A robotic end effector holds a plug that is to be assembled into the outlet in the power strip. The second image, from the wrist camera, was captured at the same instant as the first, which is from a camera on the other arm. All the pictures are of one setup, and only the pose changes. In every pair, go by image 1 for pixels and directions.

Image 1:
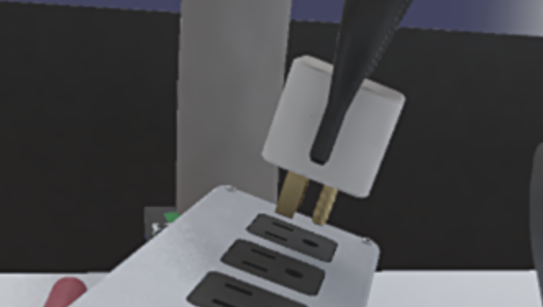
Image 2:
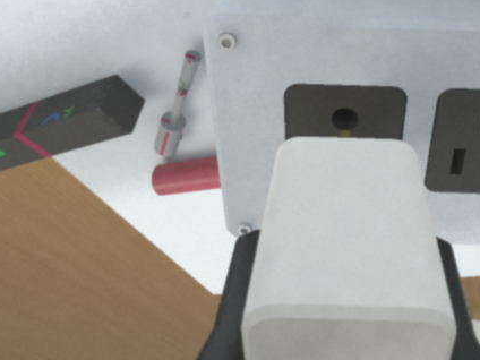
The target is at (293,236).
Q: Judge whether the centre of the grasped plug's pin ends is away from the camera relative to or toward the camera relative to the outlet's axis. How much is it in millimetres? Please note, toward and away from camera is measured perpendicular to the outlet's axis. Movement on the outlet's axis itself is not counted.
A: 0 mm
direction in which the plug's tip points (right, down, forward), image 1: [-0.37, 0.89, 0.28]

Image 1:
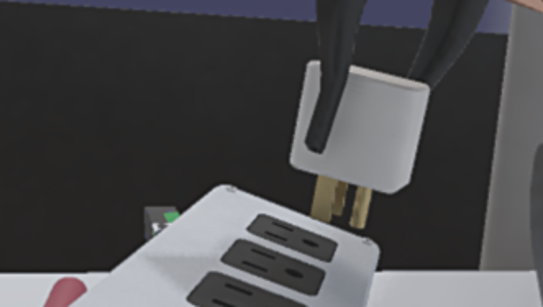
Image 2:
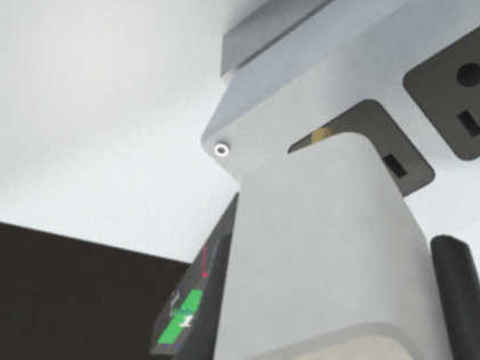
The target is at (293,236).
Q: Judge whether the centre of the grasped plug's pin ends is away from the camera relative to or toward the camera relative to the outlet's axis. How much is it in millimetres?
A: toward, 2 mm
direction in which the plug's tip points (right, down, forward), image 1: [-0.22, 0.93, 0.29]

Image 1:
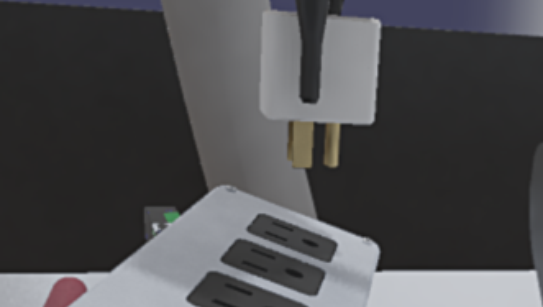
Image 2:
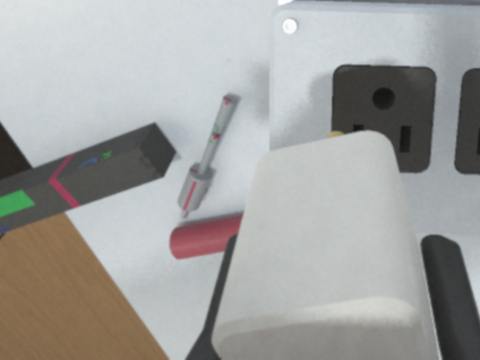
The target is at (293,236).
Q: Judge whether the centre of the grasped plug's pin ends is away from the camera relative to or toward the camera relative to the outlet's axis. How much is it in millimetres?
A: away, 11 mm
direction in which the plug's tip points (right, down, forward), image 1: [-0.08, 0.96, 0.28]

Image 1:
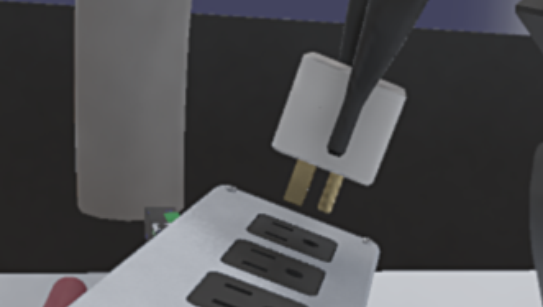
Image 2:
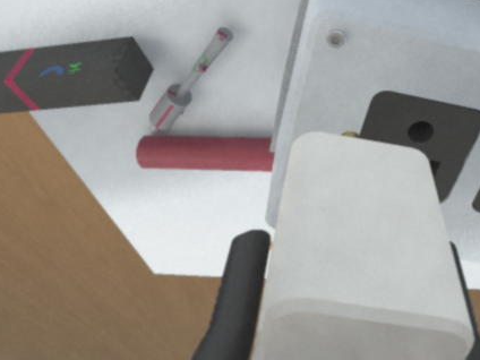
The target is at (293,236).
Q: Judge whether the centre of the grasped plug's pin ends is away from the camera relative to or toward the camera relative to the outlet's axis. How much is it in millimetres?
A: away, 17 mm
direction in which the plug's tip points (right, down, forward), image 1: [-0.37, 0.90, 0.25]

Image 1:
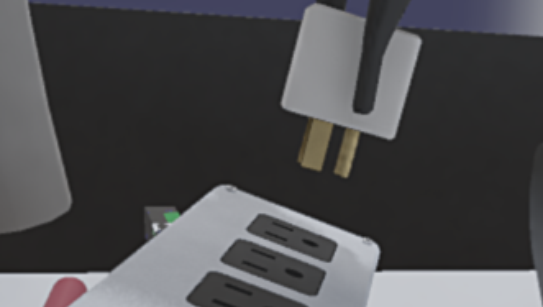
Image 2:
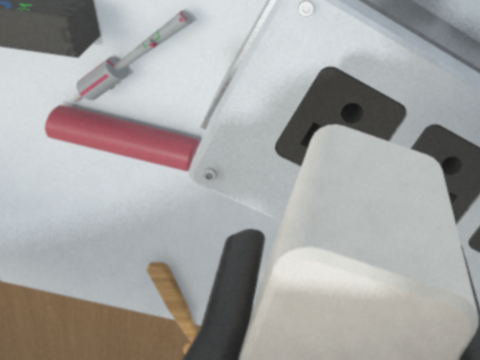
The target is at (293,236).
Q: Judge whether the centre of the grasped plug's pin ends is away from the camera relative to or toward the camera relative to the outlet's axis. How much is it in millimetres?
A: 0 mm
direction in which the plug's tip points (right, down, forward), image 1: [-0.27, 0.95, 0.15]
